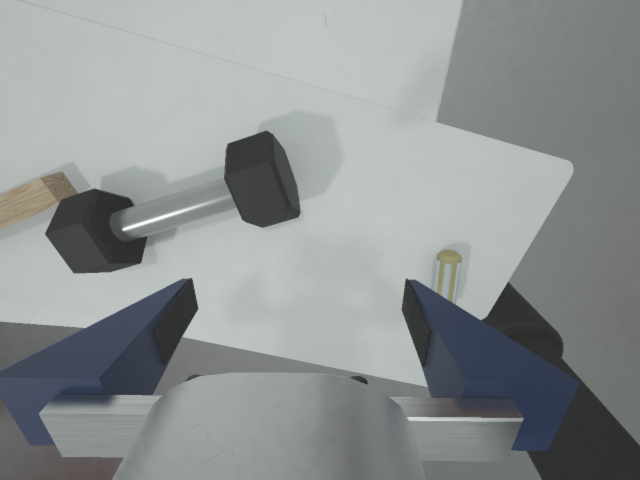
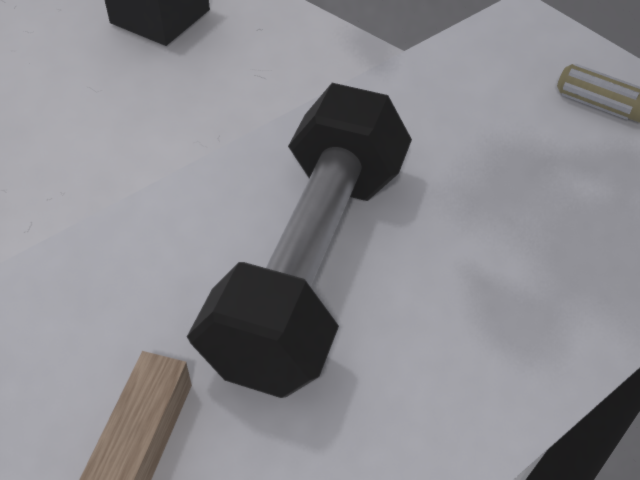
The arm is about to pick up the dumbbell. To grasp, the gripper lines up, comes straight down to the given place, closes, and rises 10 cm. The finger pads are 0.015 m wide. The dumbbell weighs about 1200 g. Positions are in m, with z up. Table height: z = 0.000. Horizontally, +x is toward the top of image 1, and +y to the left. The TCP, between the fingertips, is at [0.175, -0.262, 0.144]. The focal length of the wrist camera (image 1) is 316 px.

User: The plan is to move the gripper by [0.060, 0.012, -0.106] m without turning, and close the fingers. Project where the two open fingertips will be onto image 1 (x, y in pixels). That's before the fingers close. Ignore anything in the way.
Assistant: [223, 118] and [356, 117]

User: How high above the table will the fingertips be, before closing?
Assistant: 0.038 m

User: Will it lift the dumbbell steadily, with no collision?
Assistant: No.

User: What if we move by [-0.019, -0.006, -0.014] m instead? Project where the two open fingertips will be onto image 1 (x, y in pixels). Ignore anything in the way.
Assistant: [225, 311] and [405, 312]

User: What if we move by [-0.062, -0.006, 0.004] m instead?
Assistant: [226, 406] and [403, 408]

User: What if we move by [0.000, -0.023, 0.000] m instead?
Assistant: [251, 293] and [459, 294]

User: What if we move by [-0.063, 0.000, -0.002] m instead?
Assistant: [218, 397] and [388, 399]
